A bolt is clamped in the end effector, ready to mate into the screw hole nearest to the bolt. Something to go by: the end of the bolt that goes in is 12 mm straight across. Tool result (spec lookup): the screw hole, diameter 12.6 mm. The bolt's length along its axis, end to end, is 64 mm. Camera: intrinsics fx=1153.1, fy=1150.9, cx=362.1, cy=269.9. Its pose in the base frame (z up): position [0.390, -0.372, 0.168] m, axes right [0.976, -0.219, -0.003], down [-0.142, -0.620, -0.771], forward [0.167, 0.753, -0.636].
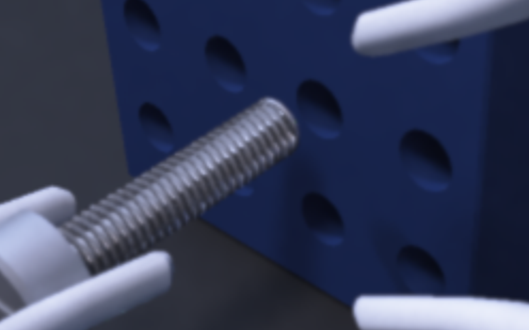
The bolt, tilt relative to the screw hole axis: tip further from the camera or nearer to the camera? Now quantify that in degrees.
nearer, 2 degrees
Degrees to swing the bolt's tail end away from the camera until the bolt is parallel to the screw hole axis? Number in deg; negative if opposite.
-2
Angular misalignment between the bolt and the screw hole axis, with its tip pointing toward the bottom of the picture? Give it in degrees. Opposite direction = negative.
-3
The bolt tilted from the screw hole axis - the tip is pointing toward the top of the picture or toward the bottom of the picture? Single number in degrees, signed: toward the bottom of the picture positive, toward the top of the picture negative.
-3
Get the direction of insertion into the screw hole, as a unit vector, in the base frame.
[0.82, 0.58, 0.00]
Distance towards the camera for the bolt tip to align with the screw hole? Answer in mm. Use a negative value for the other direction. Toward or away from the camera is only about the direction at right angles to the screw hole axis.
1
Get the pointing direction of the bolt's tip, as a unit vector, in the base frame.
[0.81, 0.58, 0.06]
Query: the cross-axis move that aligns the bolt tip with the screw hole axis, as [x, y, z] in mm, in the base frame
[0.9, -1.3, -0.1]
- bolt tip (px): (279, 125)
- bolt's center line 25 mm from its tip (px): (181, 188)
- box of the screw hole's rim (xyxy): [296, 79, 342, 138]
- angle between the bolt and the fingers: 12 degrees
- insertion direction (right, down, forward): [0.67, -0.48, 0.57]
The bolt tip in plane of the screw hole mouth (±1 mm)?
no
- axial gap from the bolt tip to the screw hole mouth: 9 mm
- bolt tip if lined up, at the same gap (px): (285, 128)
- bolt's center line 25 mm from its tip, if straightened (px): (180, 181)
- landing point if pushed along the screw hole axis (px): (313, 105)
